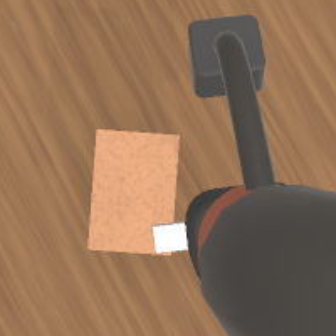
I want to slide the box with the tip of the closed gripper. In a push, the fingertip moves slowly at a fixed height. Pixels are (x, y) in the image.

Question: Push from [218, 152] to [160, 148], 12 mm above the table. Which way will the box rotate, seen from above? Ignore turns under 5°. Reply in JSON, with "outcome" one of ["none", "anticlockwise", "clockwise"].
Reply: {"outcome": "anticlockwise"}
